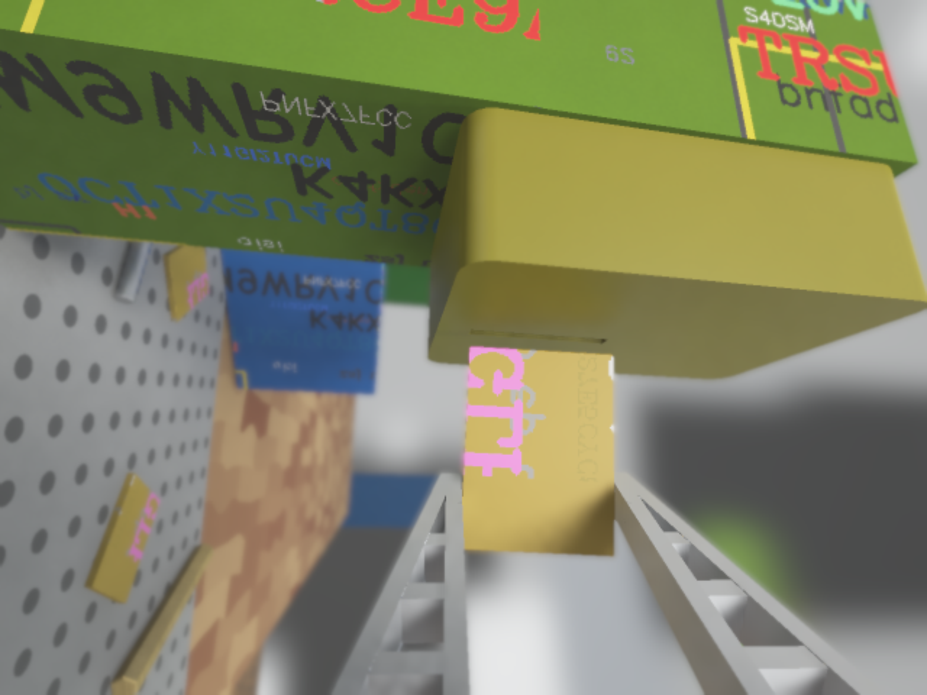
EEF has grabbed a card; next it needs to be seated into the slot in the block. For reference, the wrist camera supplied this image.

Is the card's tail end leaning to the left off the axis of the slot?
Yes
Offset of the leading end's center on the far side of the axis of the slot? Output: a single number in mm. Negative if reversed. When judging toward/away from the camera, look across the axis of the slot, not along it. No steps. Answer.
-1.1
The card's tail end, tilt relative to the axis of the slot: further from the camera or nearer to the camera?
Further
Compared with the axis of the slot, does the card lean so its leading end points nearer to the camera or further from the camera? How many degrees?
Nearer, 5°
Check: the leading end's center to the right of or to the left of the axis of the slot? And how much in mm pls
Right, 0.2 mm
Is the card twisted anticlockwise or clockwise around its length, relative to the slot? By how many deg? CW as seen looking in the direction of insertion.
Anticlockwise, 8°
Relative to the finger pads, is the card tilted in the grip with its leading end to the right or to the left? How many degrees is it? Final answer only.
Right, 3°
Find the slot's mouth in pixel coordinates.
x=538, y=336
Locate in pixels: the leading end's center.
x=540, y=351
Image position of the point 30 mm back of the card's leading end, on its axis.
x=536, y=538
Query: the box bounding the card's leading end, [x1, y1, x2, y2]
[469, 346, 613, 356]
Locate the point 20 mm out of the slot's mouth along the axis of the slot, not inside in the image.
x=542, y=454
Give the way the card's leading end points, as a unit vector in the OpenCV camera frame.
[0.05, -0.98, 0.20]
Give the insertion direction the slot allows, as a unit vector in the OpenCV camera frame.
[0.02, -0.95, 0.30]
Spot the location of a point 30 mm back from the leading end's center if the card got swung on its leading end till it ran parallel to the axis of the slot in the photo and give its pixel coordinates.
x=546, y=541
